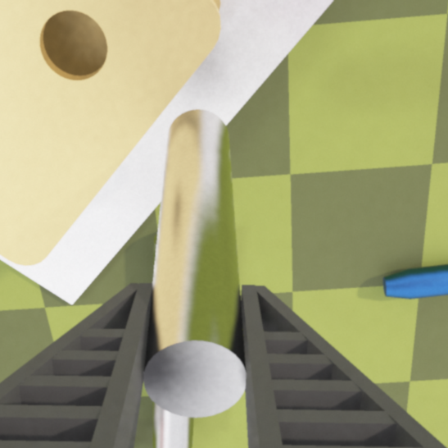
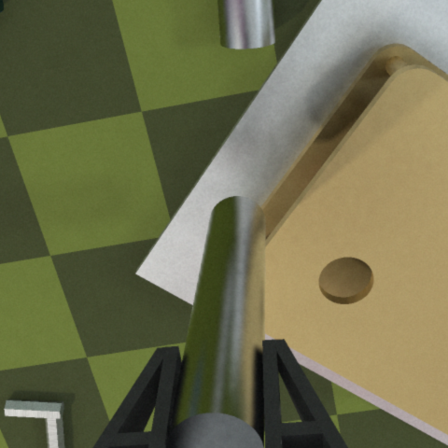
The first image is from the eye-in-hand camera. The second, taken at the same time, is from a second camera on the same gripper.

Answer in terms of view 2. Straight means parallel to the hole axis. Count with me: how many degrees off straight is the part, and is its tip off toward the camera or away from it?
2 degrees, away from the camera.
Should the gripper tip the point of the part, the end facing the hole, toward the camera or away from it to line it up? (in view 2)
Toward the camera
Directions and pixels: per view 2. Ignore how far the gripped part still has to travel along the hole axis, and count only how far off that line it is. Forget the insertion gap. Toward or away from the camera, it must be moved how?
Away from the camera
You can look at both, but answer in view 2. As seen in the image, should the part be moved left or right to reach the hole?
Right
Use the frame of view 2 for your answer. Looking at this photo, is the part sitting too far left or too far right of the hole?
It's sitting too far left.
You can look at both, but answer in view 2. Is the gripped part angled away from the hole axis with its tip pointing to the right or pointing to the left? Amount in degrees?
right, 1°
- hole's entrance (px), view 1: (73, 46)
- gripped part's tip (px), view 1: (198, 139)
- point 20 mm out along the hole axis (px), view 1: (55, 73)
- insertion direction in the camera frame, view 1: [0.01, -0.57, 0.82]
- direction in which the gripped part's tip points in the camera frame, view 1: [-0.01, -0.60, 0.80]
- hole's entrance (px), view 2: (346, 281)
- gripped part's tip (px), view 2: (237, 222)
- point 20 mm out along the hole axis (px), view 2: (356, 325)
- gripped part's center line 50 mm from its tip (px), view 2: (226, 334)
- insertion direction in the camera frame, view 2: [0.01, -0.44, 0.90]
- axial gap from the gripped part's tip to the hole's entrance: 0.5 mm
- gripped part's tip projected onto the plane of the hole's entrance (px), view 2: (237, 221)
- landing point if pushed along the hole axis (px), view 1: (198, 138)
